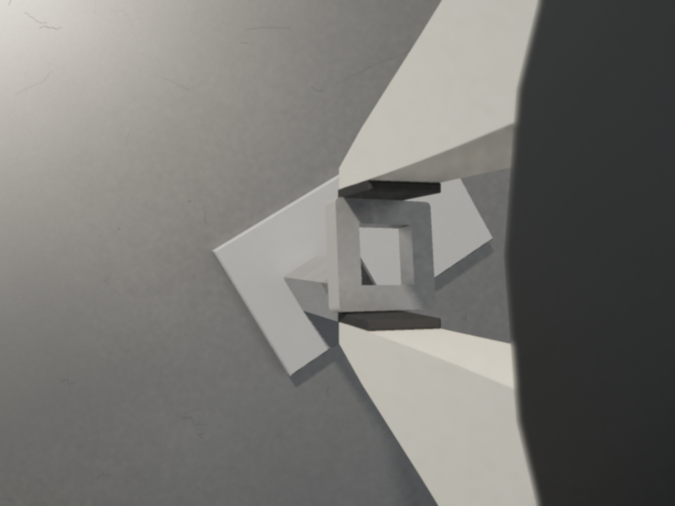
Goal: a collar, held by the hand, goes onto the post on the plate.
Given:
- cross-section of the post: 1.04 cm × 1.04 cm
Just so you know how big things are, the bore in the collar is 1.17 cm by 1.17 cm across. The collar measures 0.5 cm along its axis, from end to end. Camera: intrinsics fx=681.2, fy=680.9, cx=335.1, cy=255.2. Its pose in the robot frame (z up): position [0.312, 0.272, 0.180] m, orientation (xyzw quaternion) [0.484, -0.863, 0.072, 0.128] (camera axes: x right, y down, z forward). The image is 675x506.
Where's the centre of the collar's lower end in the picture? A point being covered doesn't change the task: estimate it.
[374, 257]

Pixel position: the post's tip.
[353, 290]

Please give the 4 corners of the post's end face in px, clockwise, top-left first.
[326, 283], [360, 261], [380, 296], [347, 318]

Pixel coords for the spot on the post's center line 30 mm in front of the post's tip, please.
[409, 298]

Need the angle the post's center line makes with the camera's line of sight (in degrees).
18.6°

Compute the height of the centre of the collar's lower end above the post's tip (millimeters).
10.1 mm

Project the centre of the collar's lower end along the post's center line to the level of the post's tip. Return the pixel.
[358, 256]

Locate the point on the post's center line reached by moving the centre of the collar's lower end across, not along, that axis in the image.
[369, 292]

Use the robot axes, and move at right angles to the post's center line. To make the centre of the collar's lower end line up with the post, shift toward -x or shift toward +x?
-x

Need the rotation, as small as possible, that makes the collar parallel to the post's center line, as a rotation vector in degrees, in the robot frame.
[-12, 0, 0]

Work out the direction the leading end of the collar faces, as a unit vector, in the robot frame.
[0.00, 0.20, -0.98]

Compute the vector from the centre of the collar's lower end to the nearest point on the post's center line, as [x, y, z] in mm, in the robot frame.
[-5.5, 4.5, 0.0]

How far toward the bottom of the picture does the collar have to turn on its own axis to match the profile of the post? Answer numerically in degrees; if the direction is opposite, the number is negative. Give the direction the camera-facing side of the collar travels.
31.4

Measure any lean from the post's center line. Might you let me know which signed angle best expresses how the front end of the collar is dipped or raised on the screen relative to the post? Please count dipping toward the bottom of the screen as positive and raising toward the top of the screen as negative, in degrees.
+6.9°

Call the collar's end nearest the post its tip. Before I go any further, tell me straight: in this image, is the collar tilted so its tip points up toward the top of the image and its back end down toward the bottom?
No

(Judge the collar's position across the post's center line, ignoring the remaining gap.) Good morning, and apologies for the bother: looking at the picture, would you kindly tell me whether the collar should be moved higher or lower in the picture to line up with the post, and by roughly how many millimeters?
Lower, by 7.1 mm

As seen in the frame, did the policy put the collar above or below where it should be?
Above

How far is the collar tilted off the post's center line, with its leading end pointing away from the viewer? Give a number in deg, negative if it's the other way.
-9.5
